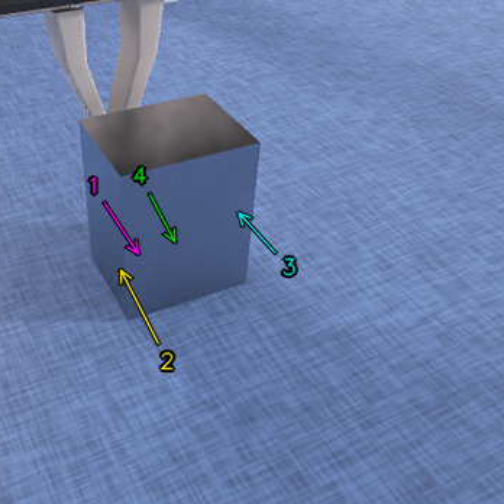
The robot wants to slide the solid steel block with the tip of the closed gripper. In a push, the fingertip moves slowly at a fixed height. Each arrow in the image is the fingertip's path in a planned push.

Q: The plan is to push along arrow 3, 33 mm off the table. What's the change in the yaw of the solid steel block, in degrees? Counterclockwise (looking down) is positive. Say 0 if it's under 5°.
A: 21
